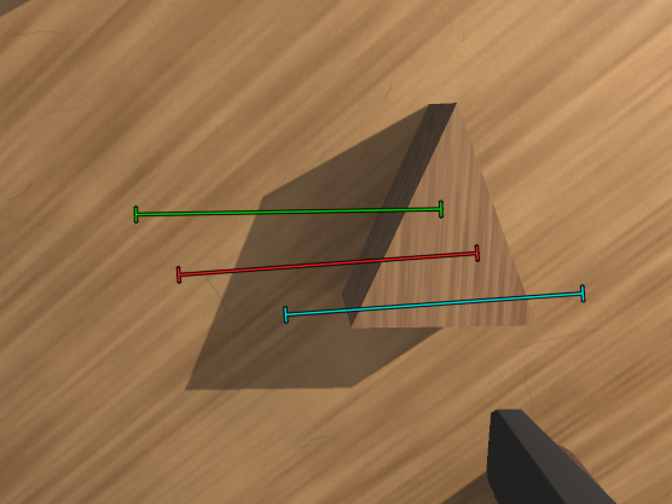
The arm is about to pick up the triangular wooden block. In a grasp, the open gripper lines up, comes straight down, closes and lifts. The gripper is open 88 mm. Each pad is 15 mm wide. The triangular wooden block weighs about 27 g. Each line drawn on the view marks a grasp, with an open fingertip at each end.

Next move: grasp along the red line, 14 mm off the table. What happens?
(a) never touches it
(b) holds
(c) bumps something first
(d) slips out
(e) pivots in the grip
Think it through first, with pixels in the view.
Open fingertips: (178, 274) and (477, 253)
Way in: a finger hits the triangular wooden block at (496, 288).
Answer: c
